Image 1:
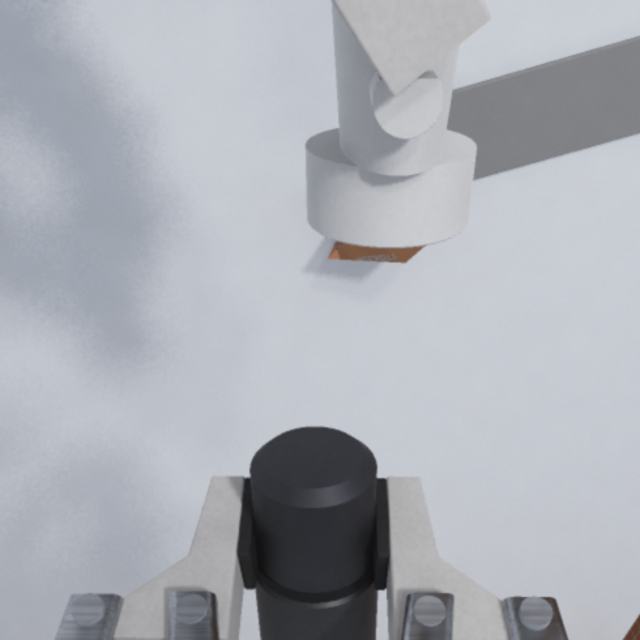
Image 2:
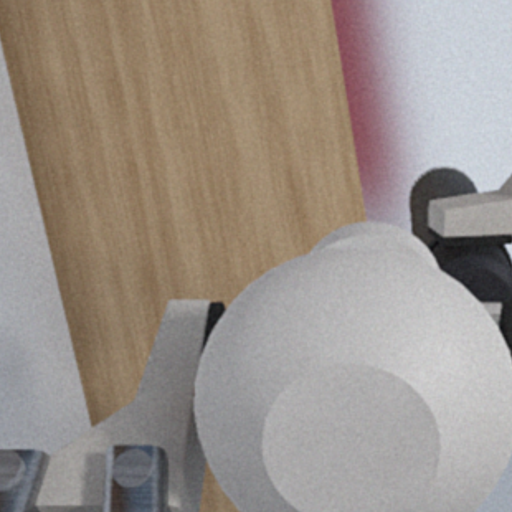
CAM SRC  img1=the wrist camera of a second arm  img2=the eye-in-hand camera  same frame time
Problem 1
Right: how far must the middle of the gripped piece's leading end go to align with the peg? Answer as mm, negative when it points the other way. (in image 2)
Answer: 18.0
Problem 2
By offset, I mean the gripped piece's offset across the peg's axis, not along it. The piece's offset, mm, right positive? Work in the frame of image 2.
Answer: -18.0 mm
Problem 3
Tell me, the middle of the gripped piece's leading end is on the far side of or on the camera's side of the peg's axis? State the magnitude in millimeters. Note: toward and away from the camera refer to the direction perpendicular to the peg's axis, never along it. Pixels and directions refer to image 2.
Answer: 13.7 mm to the camera's side
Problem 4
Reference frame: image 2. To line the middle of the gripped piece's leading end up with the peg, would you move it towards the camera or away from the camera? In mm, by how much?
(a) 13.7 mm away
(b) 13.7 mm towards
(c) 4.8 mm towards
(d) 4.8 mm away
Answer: a
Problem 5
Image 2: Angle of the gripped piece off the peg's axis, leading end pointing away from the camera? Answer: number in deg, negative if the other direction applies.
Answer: 0
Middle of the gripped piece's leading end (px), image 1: (387, 219)
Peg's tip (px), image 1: (313, 455)
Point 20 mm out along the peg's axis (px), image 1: (309, 339)
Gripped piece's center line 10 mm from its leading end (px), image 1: (390, 148)
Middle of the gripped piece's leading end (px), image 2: (370, 292)
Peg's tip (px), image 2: (473, 306)
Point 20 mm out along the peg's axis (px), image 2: (482, 339)
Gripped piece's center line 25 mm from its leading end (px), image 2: (364, 342)
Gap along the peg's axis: 29.6 mm
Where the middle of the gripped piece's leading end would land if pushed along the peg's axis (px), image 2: (374, 250)
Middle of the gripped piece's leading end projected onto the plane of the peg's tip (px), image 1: (380, 387)
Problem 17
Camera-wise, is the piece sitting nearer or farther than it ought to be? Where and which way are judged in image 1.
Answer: farther
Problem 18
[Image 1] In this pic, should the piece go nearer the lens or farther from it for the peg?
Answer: Nearer
